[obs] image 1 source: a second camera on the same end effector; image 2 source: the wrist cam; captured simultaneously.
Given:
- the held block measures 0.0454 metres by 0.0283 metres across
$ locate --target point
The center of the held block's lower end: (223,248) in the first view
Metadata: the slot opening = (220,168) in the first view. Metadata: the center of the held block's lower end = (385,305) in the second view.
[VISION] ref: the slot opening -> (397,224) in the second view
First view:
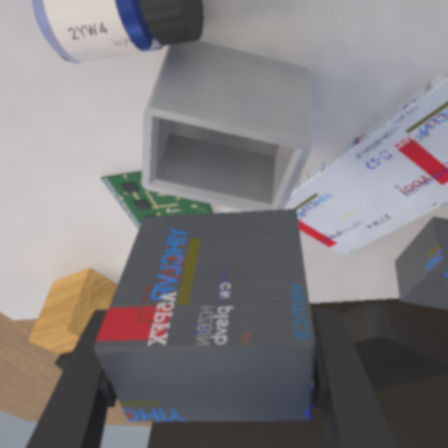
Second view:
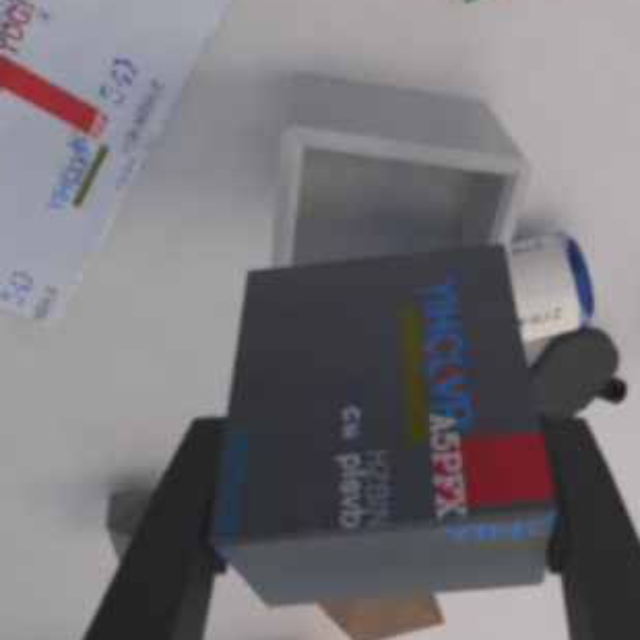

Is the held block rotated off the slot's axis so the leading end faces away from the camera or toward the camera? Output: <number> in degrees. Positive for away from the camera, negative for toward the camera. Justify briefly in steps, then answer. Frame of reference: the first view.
If it were straight, the held block would be seen about 55° from end-on
It's seen about 39° from end-on
Its rear end leans 55 - 39 = 16° toward the camera, so its leading end points away from the camera
Answer: 16
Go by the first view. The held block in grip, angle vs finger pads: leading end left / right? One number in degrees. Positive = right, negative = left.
3
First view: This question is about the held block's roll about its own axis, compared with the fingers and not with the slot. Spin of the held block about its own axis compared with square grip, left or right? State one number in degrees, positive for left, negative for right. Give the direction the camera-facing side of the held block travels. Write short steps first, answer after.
Across its leading end, its midline runs from (156,252) to (294,245)
Square in the fingers, that would run from (155,246) to (293,251)
So it's rolled about 6° left
Answer: 6
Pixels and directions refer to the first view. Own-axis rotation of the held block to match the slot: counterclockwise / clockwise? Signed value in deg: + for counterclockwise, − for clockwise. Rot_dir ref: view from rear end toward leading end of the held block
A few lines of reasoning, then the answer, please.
Across its leading end, its midline runs from (156,252) to (294,245)
Matched to the slot, that would run from (155,235) to (290,262)
So it's rolled about 18° counterclockwise
Answer: -18
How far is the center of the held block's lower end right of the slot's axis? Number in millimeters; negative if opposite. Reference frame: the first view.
5.7
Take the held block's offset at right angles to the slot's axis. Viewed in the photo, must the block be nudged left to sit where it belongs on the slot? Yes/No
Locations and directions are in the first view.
Yes
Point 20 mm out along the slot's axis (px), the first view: (212,210)
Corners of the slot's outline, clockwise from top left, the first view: (157,121), (295,152), (271,208), (154,183)
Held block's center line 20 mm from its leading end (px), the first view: (219,293)
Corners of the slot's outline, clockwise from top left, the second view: (303,149), (509,178), (478,288), (290,268)
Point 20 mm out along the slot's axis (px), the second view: (406,267)
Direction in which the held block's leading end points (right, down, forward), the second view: [-0.05, -0.77, 0.64]
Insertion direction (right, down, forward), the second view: [-0.11, -0.55, 0.83]
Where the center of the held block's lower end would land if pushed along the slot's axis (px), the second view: (373,223)
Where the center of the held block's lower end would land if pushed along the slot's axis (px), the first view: (235,171)
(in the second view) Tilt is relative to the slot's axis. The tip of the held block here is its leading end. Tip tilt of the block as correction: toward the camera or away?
As correction, the tip should be tilted 16° away from the camera.
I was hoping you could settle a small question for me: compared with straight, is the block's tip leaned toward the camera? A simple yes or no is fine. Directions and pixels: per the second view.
Yes
